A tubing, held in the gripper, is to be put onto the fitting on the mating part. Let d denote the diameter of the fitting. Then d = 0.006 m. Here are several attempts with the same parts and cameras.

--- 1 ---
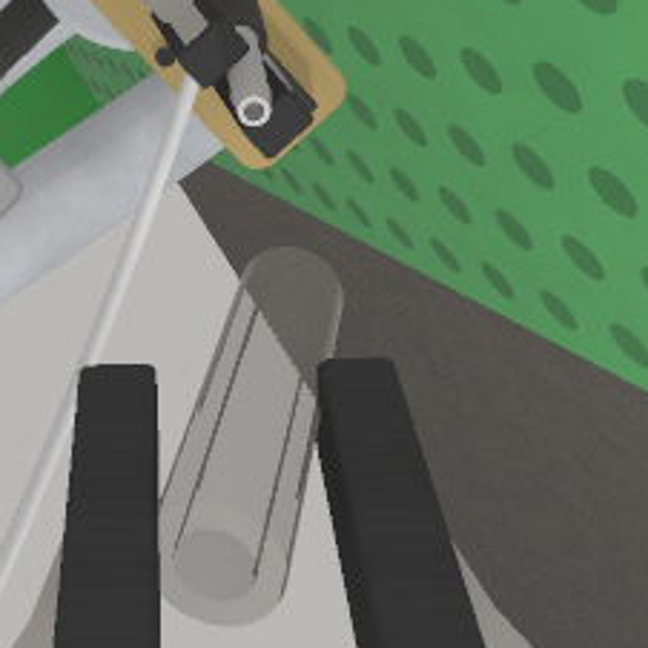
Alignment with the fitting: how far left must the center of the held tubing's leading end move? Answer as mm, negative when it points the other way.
0.0
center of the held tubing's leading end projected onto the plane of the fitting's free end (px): [254, 111]

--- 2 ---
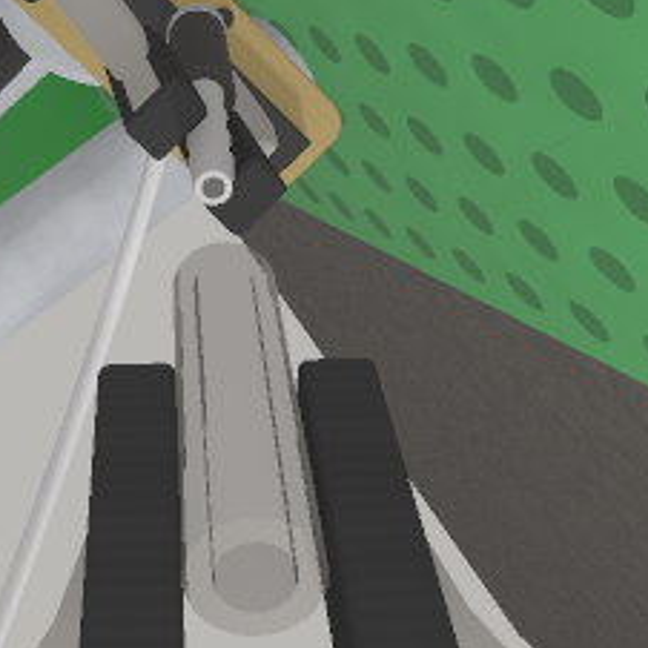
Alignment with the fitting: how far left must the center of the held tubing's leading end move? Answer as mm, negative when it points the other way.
0.0
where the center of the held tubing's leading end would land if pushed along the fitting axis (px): [213, 187]

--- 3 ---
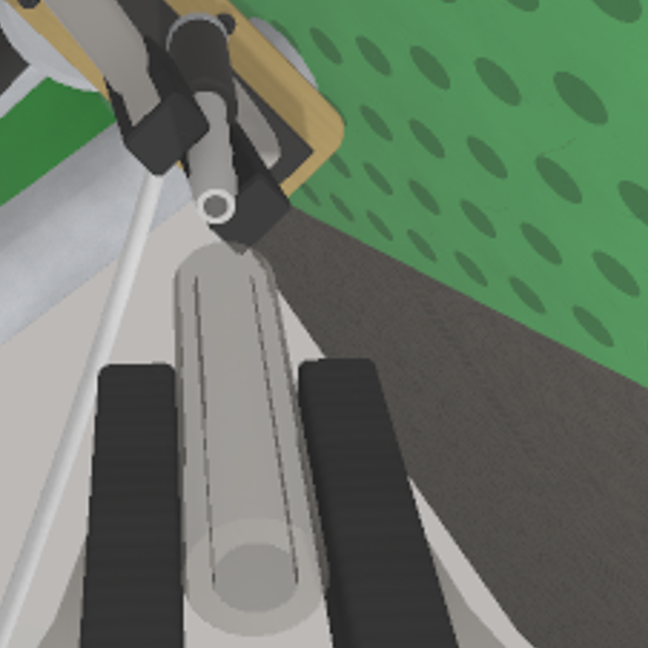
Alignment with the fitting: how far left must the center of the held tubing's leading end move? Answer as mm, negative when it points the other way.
0.0
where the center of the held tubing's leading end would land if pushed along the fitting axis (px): [215, 206]

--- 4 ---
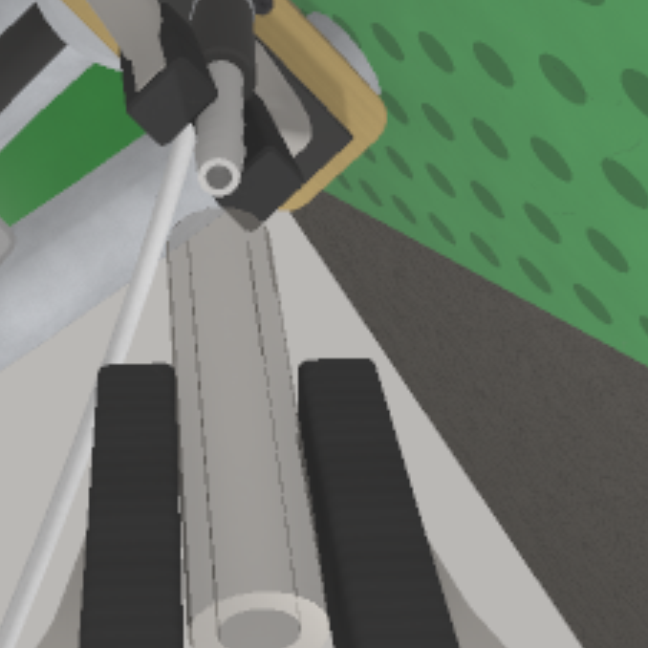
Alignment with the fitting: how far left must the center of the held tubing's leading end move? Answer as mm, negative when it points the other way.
0.1
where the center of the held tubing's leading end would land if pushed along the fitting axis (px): [219, 192]

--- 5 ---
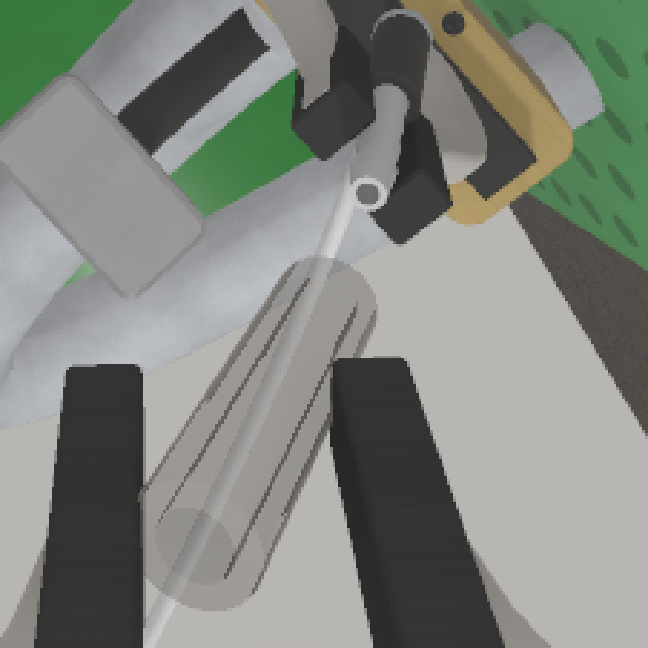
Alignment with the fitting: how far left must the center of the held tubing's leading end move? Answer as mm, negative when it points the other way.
-1.8
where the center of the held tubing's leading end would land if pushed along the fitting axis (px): [354, 190]

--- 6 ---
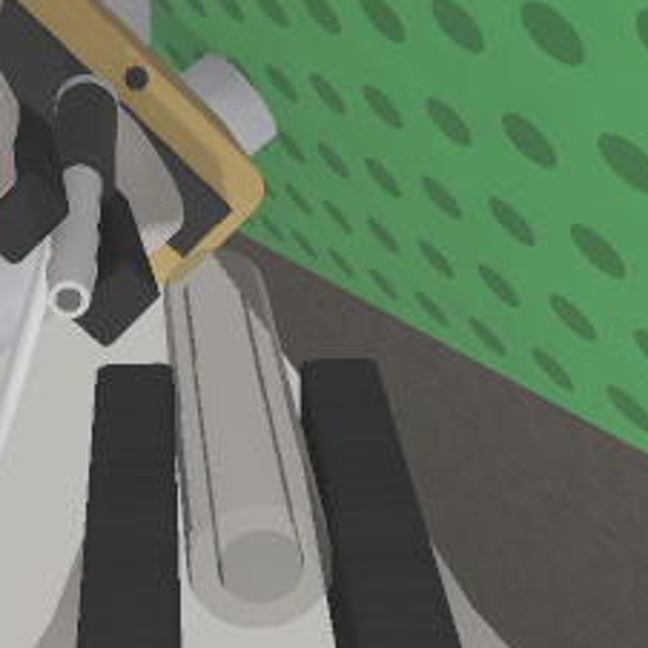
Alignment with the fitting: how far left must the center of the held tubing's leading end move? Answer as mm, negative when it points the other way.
15.8
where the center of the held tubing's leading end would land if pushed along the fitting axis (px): [210, 269]
